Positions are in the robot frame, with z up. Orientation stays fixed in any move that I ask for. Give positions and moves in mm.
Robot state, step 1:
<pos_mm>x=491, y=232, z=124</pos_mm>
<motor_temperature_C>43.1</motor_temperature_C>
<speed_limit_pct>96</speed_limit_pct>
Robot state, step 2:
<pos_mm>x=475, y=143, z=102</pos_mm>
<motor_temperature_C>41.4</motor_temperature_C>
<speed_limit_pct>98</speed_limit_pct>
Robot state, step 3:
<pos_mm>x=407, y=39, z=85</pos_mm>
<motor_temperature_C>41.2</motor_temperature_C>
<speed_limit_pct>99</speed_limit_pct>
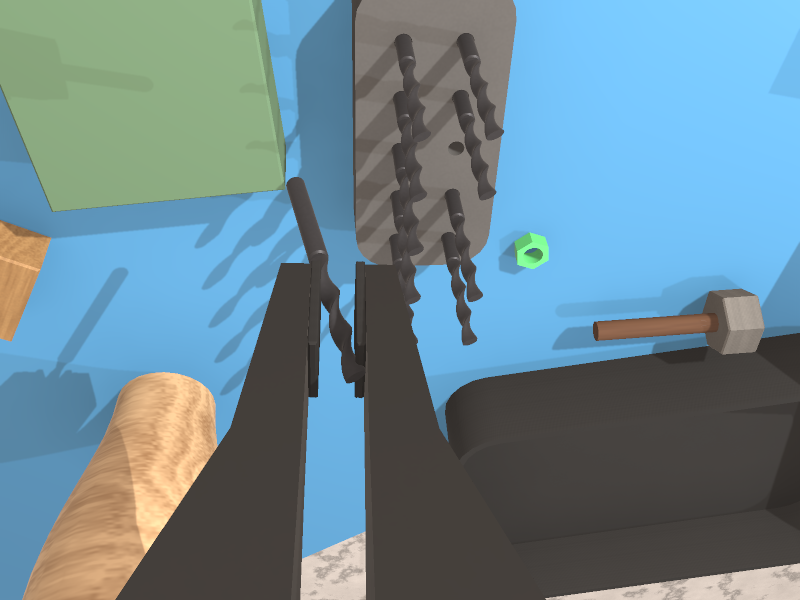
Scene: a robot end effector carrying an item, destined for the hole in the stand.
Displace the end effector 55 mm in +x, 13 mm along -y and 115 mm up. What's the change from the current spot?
x=55, y=-13, z=115
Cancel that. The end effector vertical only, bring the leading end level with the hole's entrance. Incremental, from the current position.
x=0, y=0, z=-38
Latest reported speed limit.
99%
